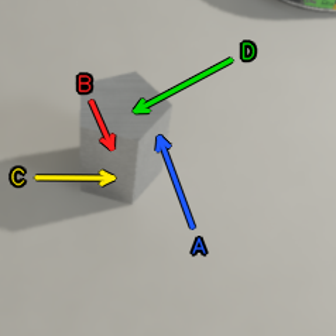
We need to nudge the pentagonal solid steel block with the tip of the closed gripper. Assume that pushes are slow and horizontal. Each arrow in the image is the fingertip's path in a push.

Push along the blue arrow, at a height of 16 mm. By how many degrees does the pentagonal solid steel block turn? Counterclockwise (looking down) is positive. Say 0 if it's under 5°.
21
